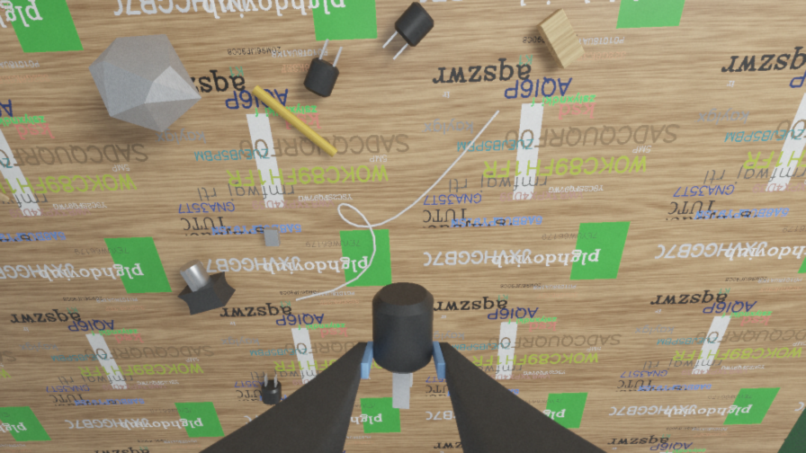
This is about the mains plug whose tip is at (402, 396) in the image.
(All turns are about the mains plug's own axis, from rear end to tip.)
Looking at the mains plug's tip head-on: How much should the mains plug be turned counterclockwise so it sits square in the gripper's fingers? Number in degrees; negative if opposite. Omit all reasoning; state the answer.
-6
